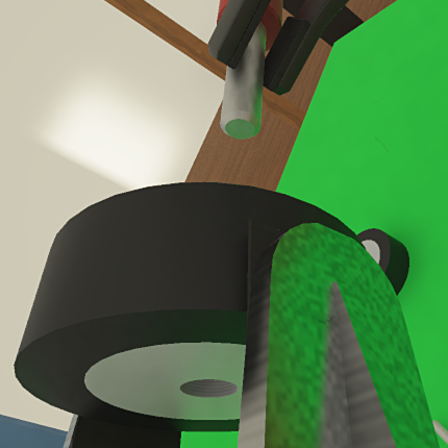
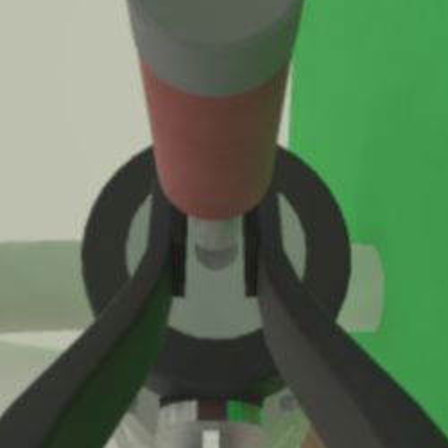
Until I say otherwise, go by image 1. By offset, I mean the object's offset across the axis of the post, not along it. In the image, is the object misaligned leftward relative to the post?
Yes
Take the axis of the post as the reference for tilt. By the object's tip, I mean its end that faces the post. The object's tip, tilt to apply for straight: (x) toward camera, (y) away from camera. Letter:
x
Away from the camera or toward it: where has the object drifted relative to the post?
Away from it
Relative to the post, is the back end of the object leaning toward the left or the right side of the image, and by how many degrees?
Toward the right side, 2 degrees
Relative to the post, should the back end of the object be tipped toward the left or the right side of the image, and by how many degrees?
Toward the left side, 2 degrees
